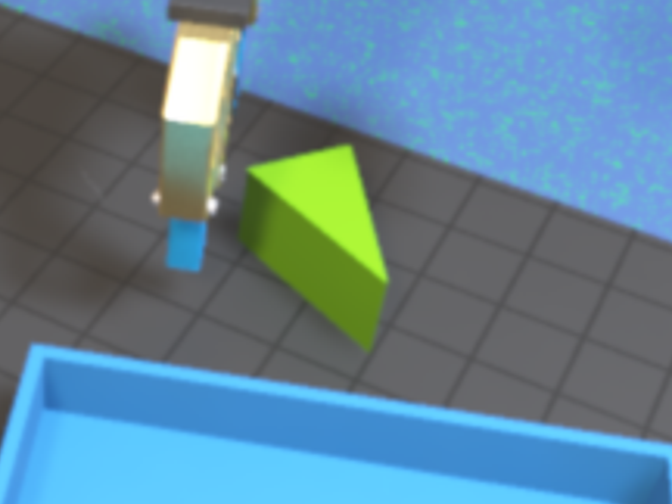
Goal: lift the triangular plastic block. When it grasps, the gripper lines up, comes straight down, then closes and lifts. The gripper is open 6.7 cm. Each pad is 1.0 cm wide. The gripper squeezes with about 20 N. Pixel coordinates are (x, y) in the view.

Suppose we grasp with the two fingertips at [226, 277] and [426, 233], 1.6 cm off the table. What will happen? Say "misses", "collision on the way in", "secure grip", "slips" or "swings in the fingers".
secure grip
